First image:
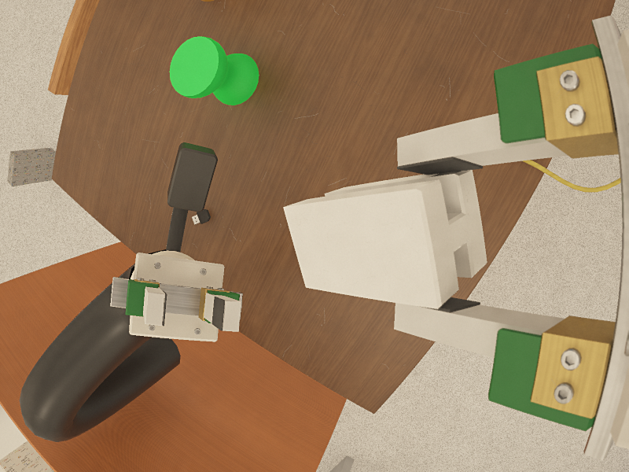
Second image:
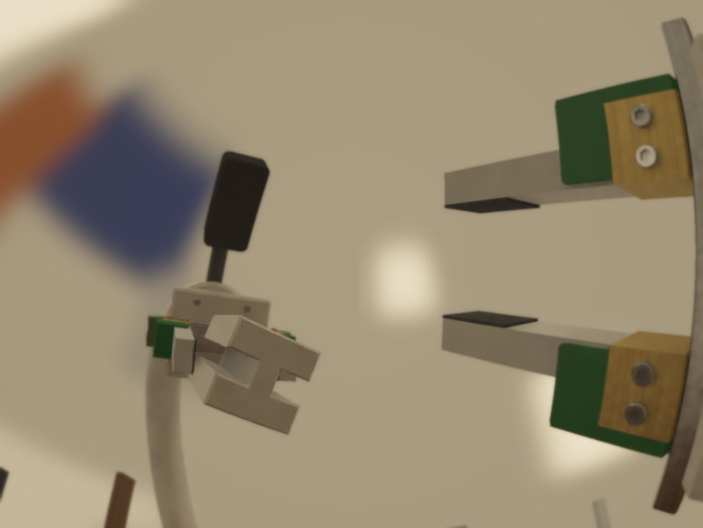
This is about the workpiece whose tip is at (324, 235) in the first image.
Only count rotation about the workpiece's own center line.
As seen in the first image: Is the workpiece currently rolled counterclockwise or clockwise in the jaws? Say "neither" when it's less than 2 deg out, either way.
Counterclockwise
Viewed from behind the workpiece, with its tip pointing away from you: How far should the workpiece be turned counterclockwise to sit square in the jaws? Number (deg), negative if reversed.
-19
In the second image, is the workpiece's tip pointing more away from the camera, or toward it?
Toward
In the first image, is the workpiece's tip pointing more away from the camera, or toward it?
Away
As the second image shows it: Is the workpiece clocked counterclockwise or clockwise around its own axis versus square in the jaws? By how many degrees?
19 deg clockwise
